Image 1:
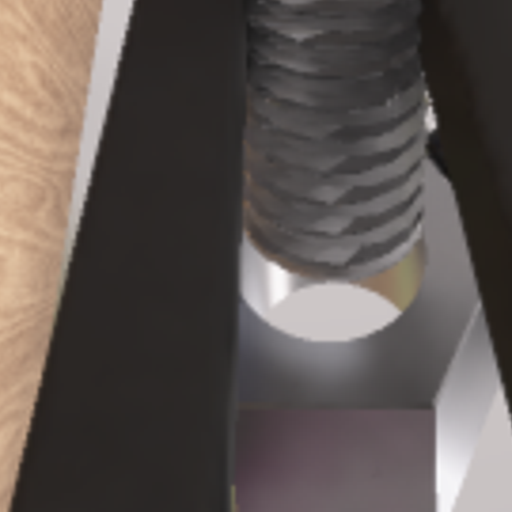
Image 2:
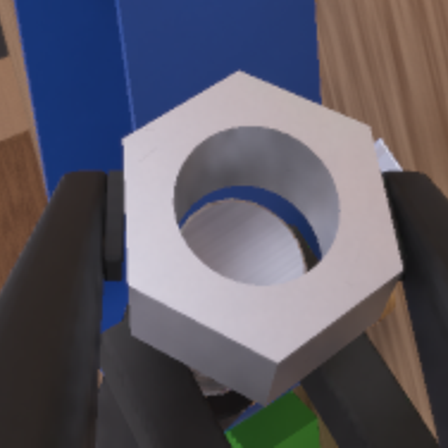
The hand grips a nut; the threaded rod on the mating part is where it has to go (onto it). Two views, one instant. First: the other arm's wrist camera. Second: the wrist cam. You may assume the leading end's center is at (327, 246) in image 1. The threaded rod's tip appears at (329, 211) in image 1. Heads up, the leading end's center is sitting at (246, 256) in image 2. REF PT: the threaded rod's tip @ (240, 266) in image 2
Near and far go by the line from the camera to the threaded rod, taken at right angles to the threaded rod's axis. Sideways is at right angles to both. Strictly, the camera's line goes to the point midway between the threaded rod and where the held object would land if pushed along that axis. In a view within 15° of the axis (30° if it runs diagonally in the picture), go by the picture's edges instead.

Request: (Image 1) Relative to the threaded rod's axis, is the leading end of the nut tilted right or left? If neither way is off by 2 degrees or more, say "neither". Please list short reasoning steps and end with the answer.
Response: Leading end at (327, 246)
10 mm back along its center line: (331, 319)
If it were straight, that would be at (326, 330)
The difference has a component of 4.9 px right
At about 9.4 px/mm, that's 4.9 / 9.4 = 0.5 mm
Its rear end leans asin(0.5 / 10) = 3° that way, so its leading end points left
So: left
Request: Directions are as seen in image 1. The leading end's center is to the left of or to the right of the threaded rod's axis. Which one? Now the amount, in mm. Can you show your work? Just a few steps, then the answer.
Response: Leading end at (327, 246), threaded rod at (329, 211)
Gap along the axis ≈ 4.1 mm
Pushed straight on, it lands at (328, 211)
Its miss has a component of 1.7 px left
Scale that way ≈ 9.64 px/mm
Offset = 1.7 / 9.64 = 0.2 mm
So: 0.2 mm left
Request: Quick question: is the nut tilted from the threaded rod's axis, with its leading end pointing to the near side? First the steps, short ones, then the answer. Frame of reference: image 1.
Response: Leading end at (327, 246)
10 mm back along its center line: (331, 319)
If it were straight, that would be at (326, 330)
The difference has a component of 10.5 px to the far side
At about 8.03 px/mm, that's 10.5 / 8.03 = 1.3 mm
Its rear end leans asin(1.3 / 10) = 7° that way, so its leading end points to the near side
So: yes
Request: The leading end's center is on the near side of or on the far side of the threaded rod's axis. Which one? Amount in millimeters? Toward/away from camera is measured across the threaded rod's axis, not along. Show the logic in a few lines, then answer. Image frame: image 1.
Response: Image 1: leading end at (327, 246), threaded rod at (329, 211)
Image 2: leading end at (246, 256), threaded rod at (240, 266)
Let g be the gap along the axis, d the offset away from image 1's camera, and s the offset to the right in image 1
s ≈ -0.2 mm
In image 1 it looks 3.1 mm out along the axis: 0.77 g - 0.63 d = 3.1
In image 2 it looks 0.1 mm across the axis (right is positive): -0.93 d - 0.38 s = 0.1
Solving: g = 4.0 mm, d = 0.0 mm
So: 0.0 mm
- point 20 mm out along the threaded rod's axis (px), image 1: (327, 379)
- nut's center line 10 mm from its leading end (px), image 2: (252, 225)
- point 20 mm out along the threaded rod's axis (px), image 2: (270, 215)
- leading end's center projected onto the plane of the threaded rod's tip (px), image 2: (241, 266)
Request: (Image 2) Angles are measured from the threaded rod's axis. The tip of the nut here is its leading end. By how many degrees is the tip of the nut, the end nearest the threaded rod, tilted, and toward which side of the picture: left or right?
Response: 8° to the right
